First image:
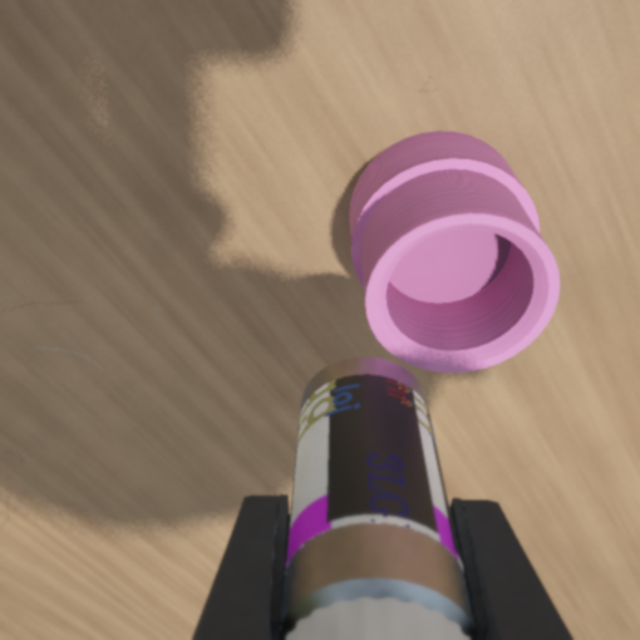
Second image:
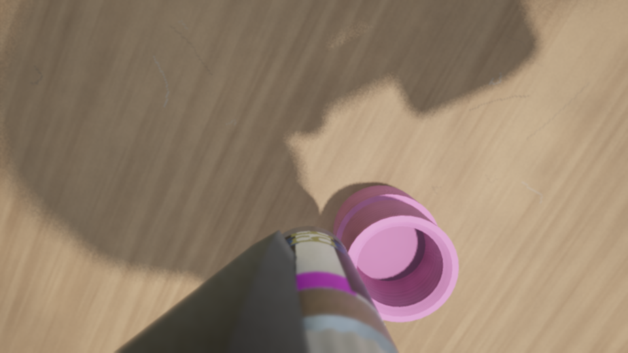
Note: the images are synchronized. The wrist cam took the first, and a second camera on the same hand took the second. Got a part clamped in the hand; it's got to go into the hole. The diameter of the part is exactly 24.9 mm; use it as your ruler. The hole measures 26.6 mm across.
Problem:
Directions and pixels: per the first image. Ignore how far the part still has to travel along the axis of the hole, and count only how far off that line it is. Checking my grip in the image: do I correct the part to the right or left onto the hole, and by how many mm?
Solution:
Right, 21.3 mm
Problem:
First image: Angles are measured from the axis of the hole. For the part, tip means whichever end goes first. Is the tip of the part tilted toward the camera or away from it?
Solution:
away
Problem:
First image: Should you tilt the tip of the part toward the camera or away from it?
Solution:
toward
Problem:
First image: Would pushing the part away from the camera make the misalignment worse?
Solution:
Yes
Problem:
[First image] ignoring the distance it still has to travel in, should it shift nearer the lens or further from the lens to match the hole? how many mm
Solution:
nearer the lens, 19.1 mm
